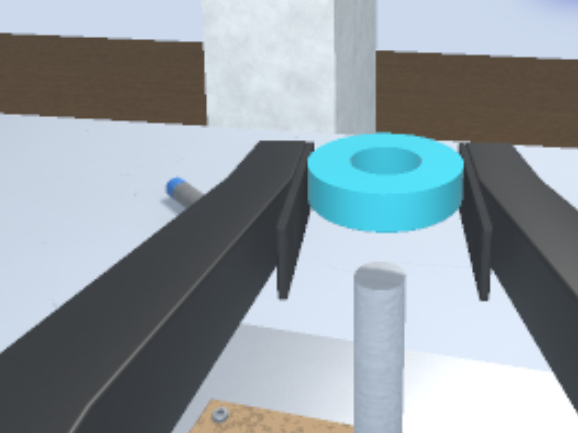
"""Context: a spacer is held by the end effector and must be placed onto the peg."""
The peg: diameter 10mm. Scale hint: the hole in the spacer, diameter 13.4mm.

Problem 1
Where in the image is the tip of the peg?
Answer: [380, 275]

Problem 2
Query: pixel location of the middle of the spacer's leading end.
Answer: [385, 195]

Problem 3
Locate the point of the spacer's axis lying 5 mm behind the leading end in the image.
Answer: [385, 170]

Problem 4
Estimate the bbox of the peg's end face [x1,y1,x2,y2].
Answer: [354, 261, 405, 290]

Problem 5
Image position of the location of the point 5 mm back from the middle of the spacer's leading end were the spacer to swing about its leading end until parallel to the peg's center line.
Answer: [385, 170]

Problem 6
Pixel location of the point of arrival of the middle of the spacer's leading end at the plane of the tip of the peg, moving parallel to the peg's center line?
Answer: [384, 274]

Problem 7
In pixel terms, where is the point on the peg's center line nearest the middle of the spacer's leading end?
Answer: [381, 195]

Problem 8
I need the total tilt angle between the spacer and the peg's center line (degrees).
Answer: 0.2
